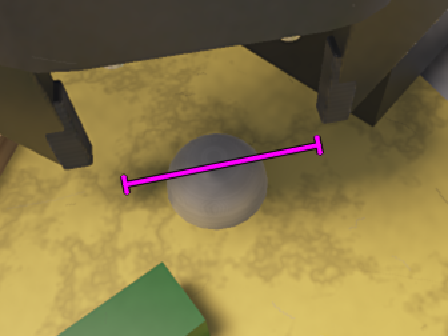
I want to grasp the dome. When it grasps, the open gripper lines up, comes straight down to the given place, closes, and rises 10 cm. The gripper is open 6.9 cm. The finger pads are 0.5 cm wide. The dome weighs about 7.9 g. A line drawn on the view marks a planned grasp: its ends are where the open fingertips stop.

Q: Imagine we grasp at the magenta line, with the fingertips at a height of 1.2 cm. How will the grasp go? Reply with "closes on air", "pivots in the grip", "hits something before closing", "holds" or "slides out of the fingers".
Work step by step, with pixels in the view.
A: Open fingertips: (125, 184) and (318, 145)
Way in: clear.
The fingers overlap it by 0.7 cm from their tips.
They meet a corner or a slope.
That's too steep for friction to hold.
Answer: slides out of the fingers
